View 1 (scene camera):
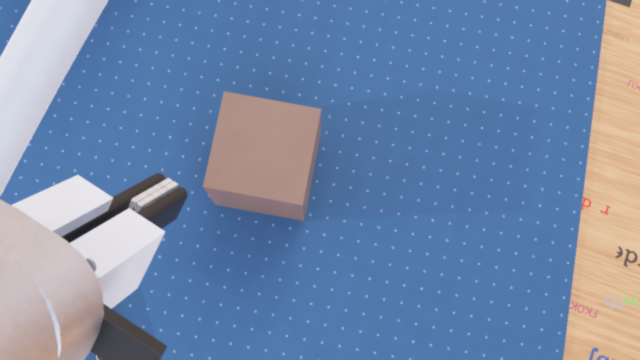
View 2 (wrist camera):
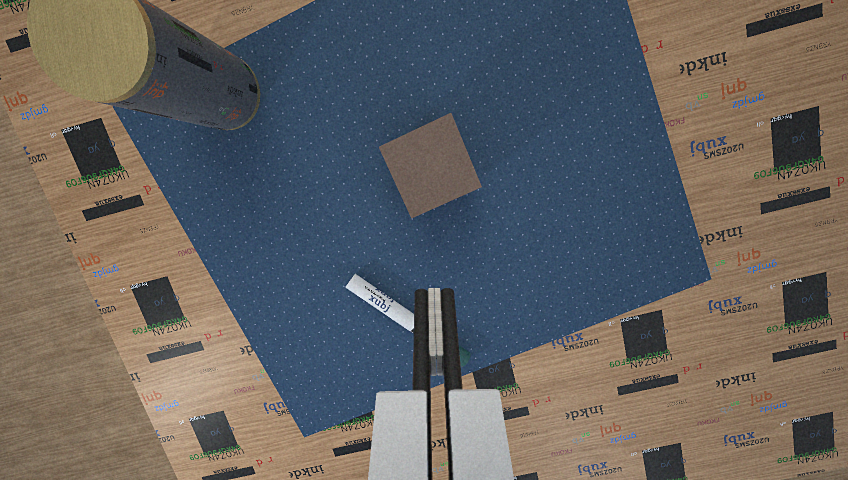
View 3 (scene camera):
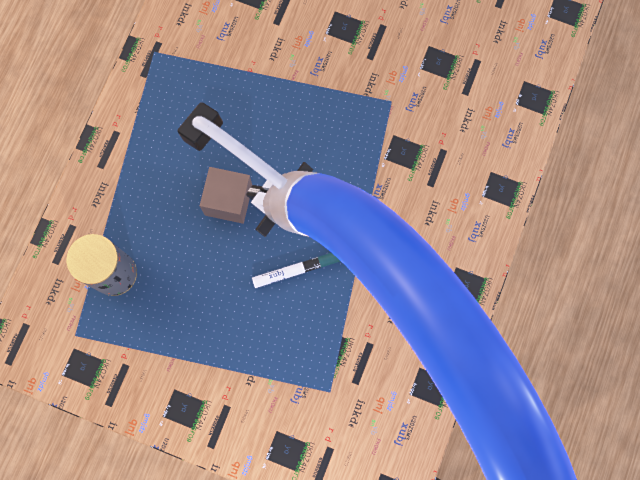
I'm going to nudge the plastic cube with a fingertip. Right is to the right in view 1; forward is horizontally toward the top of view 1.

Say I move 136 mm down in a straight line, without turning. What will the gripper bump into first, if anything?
Nothing
